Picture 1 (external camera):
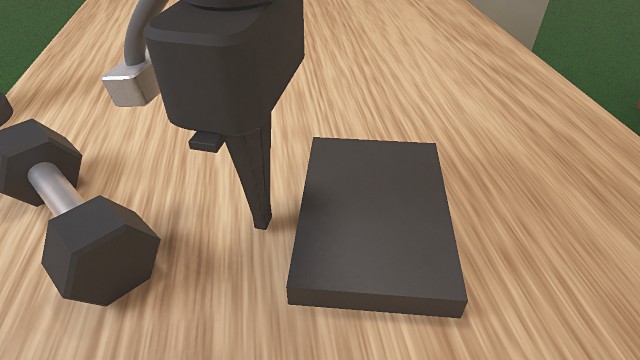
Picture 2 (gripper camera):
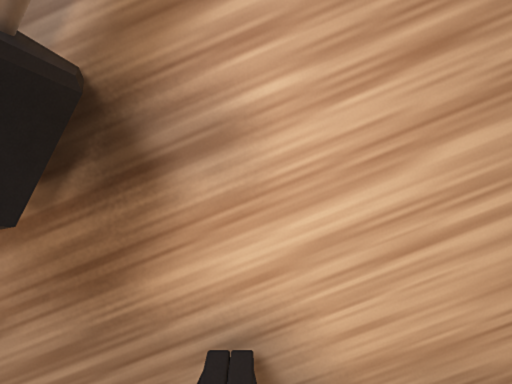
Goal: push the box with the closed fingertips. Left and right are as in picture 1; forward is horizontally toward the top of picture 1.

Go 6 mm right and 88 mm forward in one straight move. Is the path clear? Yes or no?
Yes
